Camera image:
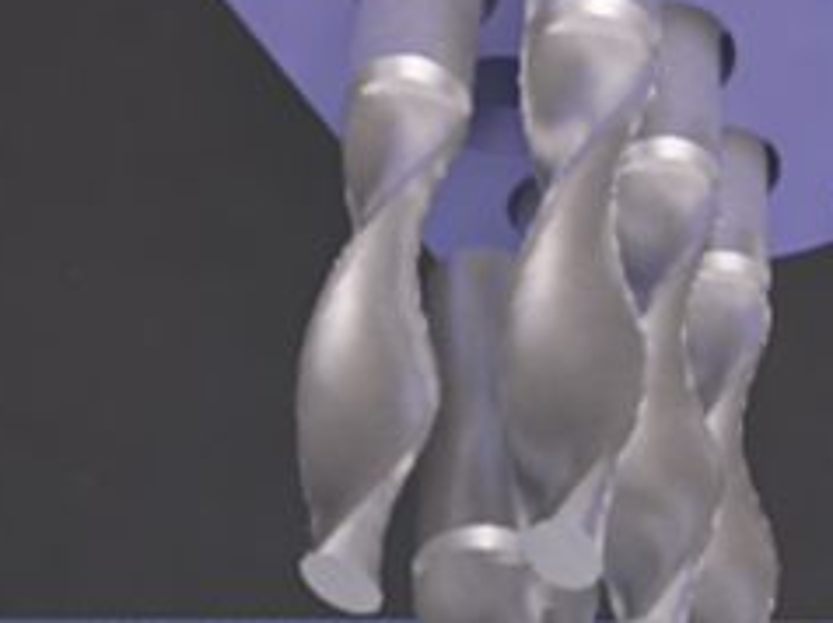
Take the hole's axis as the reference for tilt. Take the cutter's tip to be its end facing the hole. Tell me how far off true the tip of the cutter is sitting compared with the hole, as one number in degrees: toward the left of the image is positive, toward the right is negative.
4°
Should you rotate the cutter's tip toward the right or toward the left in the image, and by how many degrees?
Toward the right, 4°
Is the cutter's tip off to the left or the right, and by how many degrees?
The left, 4°
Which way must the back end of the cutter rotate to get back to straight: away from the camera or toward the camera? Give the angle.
Away from the camera, 14°
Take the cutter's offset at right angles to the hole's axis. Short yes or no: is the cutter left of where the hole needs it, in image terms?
Yes
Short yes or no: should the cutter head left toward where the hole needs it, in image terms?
No
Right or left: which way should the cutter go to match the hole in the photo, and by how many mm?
Right, 1 mm
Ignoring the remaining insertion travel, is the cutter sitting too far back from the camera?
Yes.
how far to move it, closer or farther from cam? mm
closer, 4 mm
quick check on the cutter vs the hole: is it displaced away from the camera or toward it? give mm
away from the camera, 4 mm
